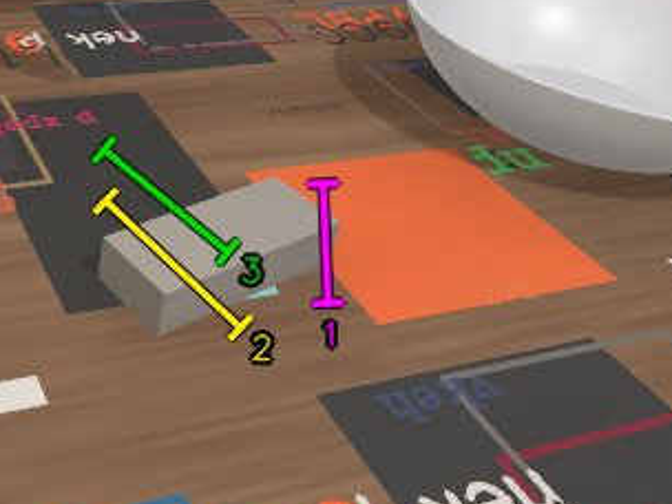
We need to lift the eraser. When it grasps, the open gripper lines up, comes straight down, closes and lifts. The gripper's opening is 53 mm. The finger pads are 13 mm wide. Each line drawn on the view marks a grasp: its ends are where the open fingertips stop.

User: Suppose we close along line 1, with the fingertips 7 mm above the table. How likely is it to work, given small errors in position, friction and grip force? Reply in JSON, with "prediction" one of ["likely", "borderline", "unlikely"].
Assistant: {"prediction": "unlikely"}
